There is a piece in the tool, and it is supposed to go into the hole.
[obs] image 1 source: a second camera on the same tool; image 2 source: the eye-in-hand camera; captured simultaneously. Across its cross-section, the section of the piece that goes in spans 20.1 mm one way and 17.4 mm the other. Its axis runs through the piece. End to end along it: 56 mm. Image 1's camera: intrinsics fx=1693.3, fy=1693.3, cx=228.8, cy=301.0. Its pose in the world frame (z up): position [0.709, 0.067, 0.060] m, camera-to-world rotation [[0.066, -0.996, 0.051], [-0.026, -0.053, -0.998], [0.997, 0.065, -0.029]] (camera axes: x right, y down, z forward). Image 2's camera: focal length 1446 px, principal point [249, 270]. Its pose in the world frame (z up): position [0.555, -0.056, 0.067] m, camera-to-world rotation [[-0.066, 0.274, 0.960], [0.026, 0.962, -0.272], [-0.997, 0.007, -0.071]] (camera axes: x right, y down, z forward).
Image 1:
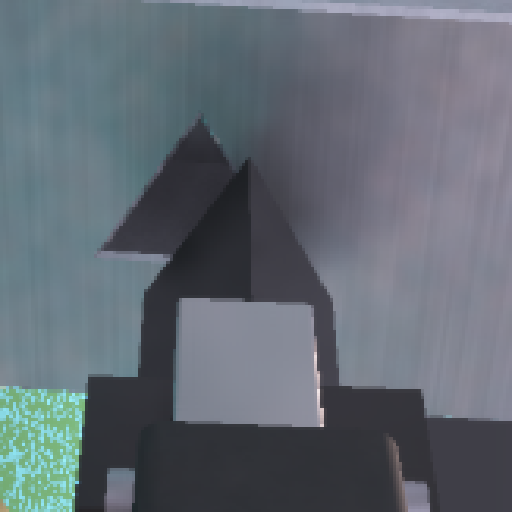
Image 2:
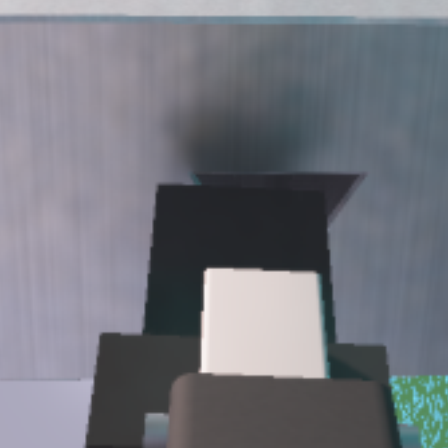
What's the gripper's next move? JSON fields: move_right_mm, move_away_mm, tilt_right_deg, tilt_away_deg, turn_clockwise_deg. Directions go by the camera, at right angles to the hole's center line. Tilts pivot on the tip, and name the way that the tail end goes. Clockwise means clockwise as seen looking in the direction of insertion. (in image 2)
{"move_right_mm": 4.8, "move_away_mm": 2.0, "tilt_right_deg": 4, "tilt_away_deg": -2, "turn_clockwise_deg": -1}
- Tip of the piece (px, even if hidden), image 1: [242, 248]
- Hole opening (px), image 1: [197, 215]
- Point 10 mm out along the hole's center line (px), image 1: [189, 272]
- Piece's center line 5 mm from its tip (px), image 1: [242, 275]
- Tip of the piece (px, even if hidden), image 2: [238, 224]
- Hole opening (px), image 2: [276, 217]
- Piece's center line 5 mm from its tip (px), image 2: [238, 247]
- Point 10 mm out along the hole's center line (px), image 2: [283, 260]
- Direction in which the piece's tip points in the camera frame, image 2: [0.00, -0.58, 0.81]
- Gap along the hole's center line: 3.7 mm
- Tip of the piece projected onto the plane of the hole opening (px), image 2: [236, 209]
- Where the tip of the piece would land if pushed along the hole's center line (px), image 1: [244, 227]
